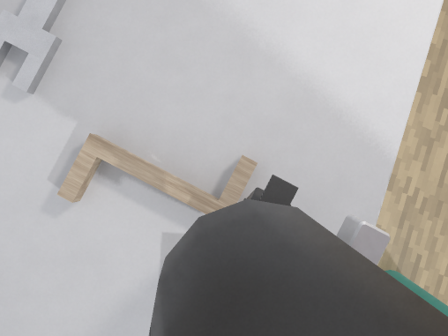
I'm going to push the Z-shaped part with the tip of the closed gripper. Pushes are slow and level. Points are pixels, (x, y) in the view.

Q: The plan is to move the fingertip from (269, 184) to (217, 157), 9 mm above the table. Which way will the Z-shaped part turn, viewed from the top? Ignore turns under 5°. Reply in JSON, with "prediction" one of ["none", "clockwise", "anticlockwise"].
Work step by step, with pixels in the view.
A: In the view, it goes mostly left.
The center of mass is at (159, 178).
The push's line passes above the center of mass.
Pushing left, above the center of mass, turns it counterclockwise.
Answer: {"prediction": "anticlockwise"}
